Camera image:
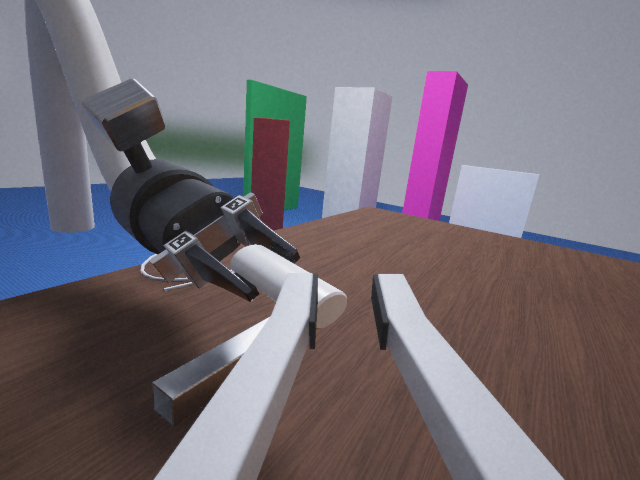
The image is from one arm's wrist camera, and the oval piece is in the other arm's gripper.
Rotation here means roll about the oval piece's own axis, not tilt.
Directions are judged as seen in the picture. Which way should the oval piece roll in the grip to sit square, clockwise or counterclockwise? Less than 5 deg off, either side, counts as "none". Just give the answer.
Counterclockwise
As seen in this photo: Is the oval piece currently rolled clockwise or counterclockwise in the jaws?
Clockwise
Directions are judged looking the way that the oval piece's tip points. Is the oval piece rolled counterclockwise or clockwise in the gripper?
Counterclockwise
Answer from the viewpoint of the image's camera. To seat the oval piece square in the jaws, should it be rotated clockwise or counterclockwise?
Counterclockwise
